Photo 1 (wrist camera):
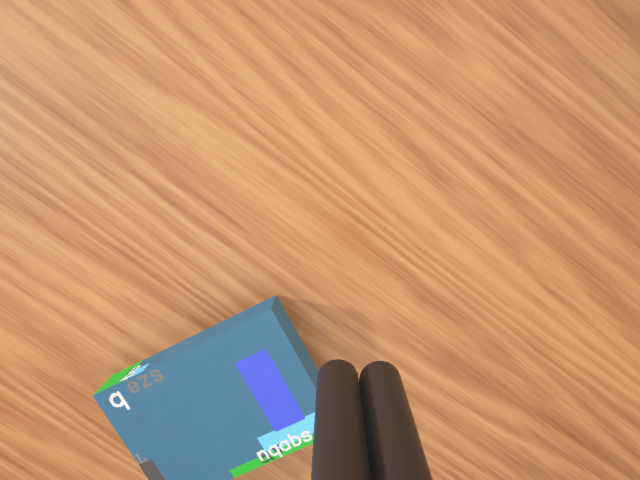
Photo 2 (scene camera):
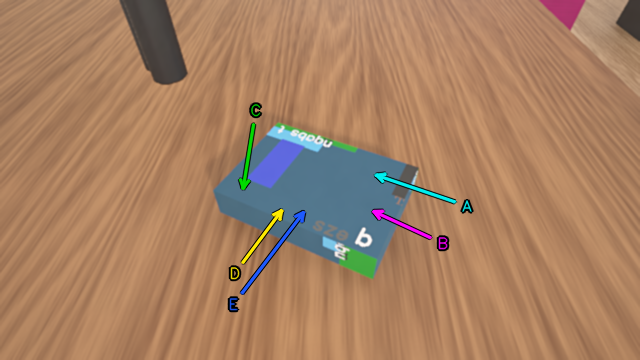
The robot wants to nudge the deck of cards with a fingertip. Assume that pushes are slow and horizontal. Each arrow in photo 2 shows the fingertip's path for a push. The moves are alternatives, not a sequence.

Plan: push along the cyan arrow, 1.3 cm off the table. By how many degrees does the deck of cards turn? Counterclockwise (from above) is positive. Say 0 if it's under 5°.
16

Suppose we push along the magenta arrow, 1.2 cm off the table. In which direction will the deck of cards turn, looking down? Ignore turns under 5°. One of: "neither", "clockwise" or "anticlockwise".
neither
